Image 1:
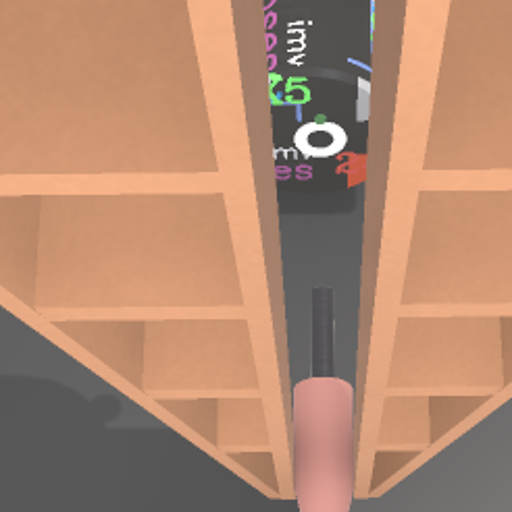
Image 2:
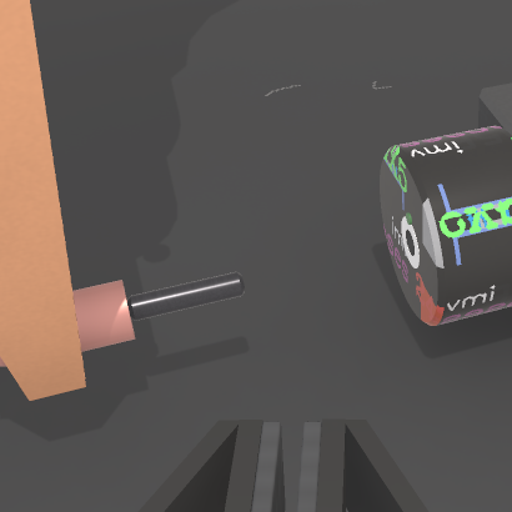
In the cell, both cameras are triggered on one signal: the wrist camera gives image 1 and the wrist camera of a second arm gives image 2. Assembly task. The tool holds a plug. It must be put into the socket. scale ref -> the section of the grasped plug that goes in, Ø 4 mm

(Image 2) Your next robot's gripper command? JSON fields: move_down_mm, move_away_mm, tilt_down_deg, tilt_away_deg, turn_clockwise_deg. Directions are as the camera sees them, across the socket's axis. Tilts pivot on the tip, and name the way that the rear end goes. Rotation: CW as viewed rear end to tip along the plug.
{"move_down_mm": -0.3, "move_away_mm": -0.2, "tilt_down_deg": 0, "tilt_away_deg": 0, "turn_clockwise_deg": 0}
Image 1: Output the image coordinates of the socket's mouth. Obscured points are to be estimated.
x=320, y=139
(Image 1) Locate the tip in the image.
x=322, y=289
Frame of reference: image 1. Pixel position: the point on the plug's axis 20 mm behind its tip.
x=323, y=401
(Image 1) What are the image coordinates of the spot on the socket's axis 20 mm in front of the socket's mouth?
x=321, y=242
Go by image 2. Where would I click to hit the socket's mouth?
x=410, y=242
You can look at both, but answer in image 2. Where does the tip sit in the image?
x=242, y=282
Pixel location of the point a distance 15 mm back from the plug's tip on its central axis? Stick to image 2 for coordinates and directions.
x=148, y=304
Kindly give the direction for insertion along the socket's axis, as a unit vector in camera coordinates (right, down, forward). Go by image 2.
[0.93, -0.21, 0.29]
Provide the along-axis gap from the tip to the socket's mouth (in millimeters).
29
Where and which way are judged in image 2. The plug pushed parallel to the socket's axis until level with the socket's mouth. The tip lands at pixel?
x=410, y=244
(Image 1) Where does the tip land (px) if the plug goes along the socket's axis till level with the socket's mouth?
x=320, y=140
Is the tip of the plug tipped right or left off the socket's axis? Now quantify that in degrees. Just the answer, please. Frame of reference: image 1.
0°
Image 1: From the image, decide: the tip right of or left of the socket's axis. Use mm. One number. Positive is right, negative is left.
0
